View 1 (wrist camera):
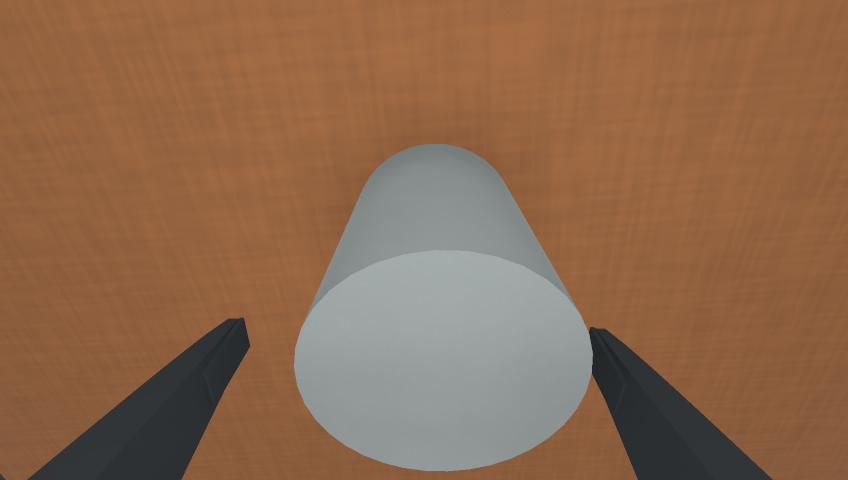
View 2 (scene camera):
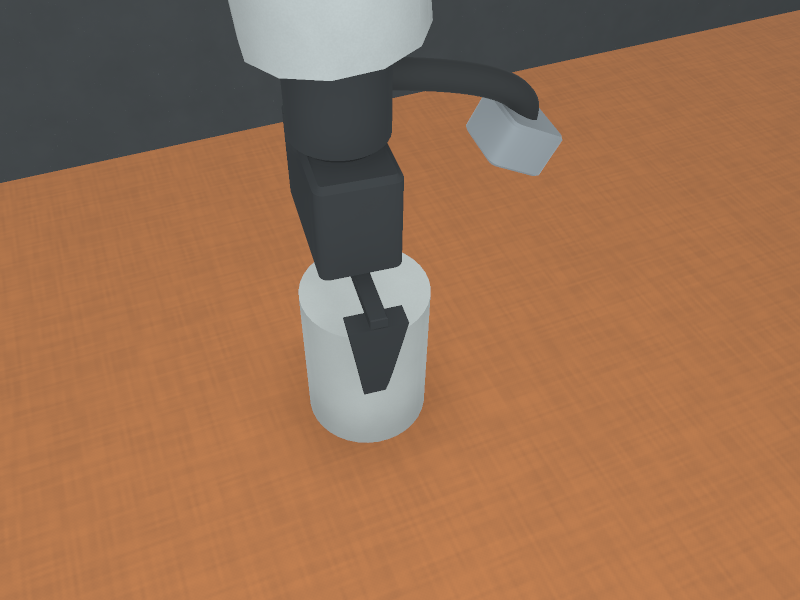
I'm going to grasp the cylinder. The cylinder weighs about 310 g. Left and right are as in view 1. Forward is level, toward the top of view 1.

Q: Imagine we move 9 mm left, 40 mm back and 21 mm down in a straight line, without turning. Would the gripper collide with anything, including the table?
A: No.
